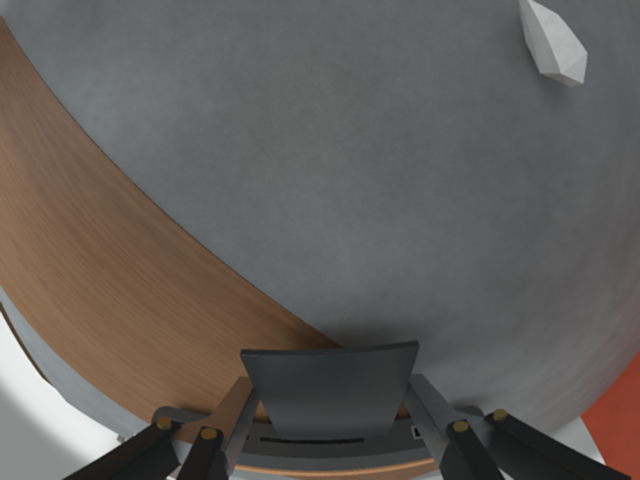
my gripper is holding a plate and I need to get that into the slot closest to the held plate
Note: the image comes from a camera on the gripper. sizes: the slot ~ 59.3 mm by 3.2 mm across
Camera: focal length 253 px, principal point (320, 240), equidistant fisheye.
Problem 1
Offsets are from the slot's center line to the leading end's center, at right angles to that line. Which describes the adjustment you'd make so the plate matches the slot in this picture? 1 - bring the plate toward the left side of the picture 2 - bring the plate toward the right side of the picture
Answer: 1

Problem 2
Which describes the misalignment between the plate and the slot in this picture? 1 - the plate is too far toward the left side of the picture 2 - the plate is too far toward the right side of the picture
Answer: 2

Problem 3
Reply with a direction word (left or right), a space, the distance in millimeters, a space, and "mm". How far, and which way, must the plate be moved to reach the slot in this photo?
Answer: left 12.5 mm

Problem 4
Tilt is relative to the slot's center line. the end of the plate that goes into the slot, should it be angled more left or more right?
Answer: left

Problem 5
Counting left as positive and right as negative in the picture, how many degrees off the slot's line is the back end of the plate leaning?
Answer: 4°

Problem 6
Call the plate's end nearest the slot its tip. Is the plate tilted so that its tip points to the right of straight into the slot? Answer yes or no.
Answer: yes
